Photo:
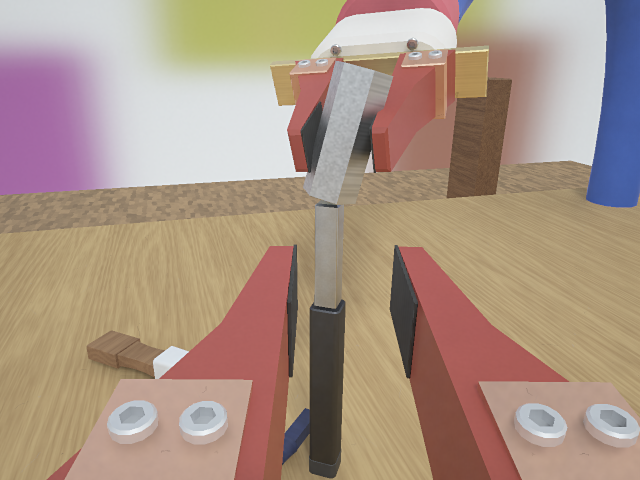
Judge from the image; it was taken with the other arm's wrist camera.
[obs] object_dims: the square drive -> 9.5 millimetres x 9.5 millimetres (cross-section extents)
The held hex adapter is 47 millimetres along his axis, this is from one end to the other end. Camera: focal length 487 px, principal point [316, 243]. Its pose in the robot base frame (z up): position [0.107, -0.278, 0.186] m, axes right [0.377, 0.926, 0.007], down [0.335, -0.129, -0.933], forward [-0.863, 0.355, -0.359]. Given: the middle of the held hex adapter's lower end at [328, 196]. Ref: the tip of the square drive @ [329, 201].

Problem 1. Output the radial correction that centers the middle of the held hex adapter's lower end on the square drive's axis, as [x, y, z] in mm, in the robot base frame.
[-4.3, 2.4, 0.0]

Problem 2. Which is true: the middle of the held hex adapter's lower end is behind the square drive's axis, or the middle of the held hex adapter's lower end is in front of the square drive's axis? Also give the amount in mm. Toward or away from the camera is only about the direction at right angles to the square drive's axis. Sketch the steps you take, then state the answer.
Bottom at [328, 196], square drive at [329, 201]
Gap along the axis ≈ 3.4 mm
Pushed straight on, it lands at [328, 205]
Its miss has a component of 3.6 px toward the viewer
Scale that way ≈ 0.73 px/mm
Offset = 3.6 / 0.73 = 4.9 mm
So: 4.9 mm in front

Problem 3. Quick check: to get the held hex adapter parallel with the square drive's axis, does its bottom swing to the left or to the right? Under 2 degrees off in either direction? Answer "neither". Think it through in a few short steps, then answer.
Bottom at [328, 196]
30 mm back along its center line: [350, 116]
If it were straight, that would be at [330, 114]
The difference has a component of 20.8 px to the right
At about 2.82 px/mm, that's 20.8 / 2.82 = 7.4 mm
Its back end leans asin(7.4 / 30) = 14° that way, so its bottom points to the left
So: right

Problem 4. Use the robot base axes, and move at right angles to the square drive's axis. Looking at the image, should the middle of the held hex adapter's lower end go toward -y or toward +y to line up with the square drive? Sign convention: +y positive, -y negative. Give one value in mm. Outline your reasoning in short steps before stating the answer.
Move to the right ≈ 0.5 mm, along [0.40, 0.91, 0.00]
Move away from the viewer ≈ 4.9 mm, along [-0.91, 0.40, 0.00]
y: 0.5 × 0.91 + 4.9 × 0.4 = 2.4 mm
So: +2.4

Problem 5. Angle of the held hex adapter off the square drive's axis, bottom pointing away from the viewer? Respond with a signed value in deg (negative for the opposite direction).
-2

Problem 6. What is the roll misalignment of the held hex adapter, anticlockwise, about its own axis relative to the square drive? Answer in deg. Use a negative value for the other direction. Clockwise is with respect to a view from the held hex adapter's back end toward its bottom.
-28

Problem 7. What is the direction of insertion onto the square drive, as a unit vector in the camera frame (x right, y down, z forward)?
[-0.01, 0.93, 0.36]

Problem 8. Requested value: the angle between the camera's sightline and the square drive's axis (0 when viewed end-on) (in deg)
74

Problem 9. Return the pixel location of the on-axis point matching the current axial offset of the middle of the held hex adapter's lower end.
[329, 192]

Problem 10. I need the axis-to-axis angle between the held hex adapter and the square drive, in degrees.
14
